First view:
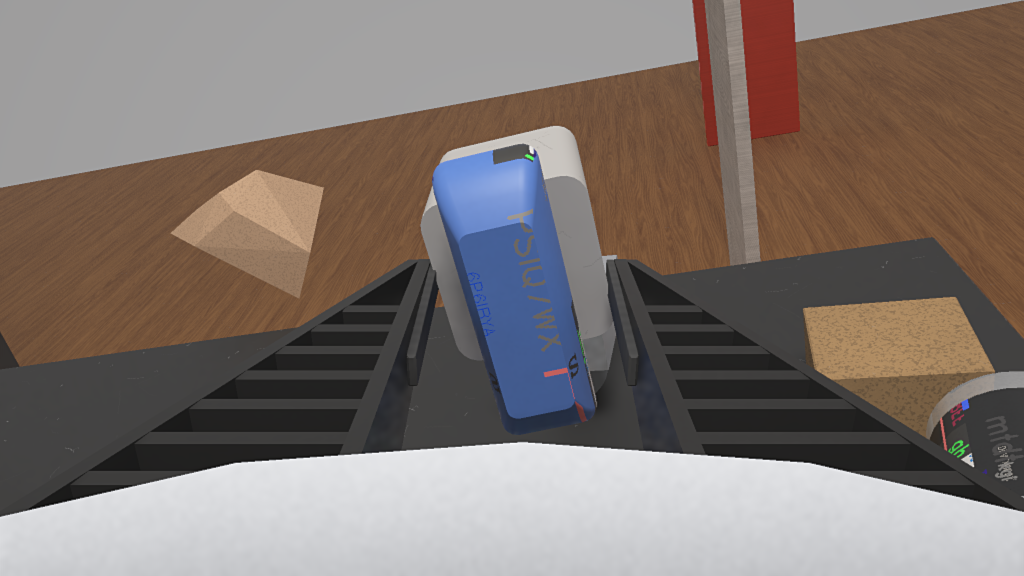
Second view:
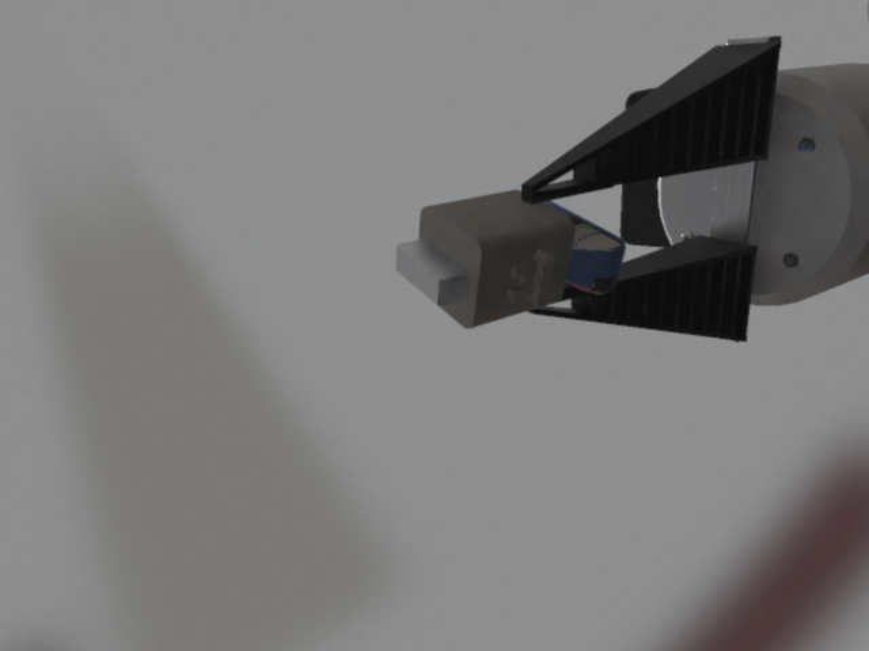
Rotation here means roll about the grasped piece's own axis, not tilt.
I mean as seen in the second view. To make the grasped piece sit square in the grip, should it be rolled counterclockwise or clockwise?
counterclockwise
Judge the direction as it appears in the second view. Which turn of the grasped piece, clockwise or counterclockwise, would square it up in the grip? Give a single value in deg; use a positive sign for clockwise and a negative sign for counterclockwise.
-13
